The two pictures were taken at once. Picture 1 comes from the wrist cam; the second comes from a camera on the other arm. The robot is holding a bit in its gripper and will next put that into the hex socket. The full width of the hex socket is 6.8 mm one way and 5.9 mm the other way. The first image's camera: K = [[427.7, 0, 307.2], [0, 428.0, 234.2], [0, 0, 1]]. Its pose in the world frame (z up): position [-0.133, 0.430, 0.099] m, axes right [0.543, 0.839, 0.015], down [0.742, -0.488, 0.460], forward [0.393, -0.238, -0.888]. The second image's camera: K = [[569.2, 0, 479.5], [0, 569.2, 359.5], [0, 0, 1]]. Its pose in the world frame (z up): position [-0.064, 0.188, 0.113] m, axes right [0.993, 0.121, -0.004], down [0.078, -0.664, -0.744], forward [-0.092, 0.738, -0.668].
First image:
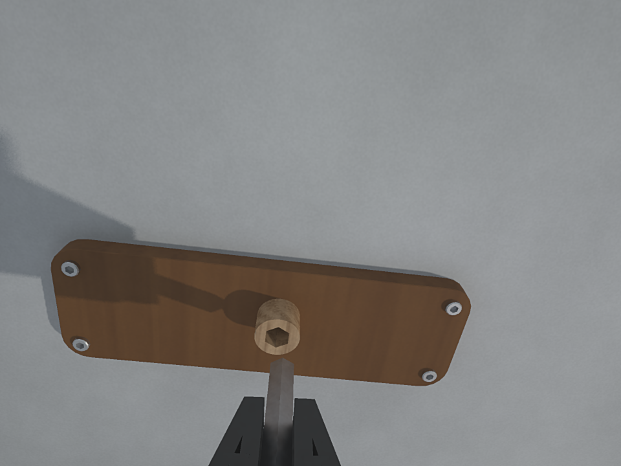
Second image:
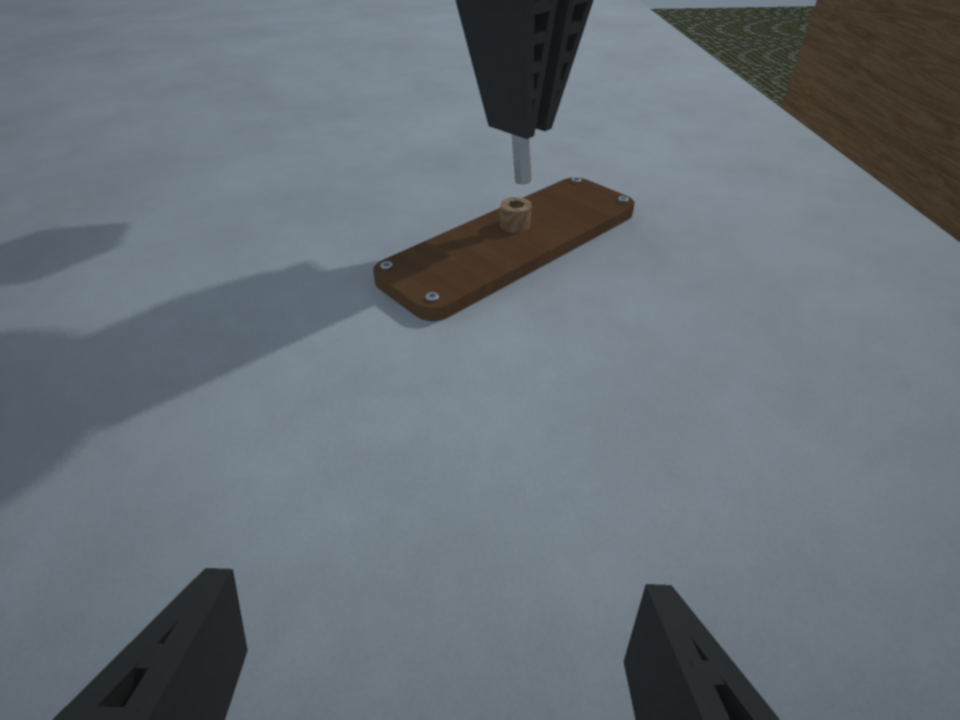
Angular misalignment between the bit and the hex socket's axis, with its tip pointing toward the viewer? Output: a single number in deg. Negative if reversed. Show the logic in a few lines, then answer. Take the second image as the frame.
Tip at (523, 181)
10 mm back along its center line: (521, 154)
If it were straight, that would be at (524, 154)
The difference has a component of 1.0 px away from the viewer
At about 1.13 px/mm, that's 1.0 / 1.13 = 0.9 mm
Its rear end leans asin(0.9 / 10) = 5° that way, so its tip points toward the viewer
So: 5
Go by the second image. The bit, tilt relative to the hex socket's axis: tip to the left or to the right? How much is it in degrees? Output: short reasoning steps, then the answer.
Tip at (523, 181)
10 mm back along its center line: (521, 154)
If it were straight, that would be at (524, 154)
The difference has a component of 3.2 px to the left
At about 2.85 px/mm, that's 3.2 / 2.85 = 1.1 mm
Its rear end leans asin(1.1 / 10) = 6° that way, so its tip points to the right
So: Right, 6°
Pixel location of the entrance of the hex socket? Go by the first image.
(277, 337)
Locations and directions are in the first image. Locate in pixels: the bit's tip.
(282, 367)
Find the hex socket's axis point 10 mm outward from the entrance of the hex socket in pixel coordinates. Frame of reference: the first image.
(275, 366)
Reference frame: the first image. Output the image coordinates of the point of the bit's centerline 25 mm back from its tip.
(276, 453)
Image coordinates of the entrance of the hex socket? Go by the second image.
(515, 204)
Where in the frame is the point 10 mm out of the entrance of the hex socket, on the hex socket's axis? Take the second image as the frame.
(517, 178)
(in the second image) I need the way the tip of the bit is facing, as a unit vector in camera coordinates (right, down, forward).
[0.11, 0.80, 0.59]
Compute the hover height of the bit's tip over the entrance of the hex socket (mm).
8.7 mm
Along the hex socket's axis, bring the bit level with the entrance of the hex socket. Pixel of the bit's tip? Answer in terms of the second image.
(522, 204)
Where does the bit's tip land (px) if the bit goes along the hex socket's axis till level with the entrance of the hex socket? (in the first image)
(283, 342)
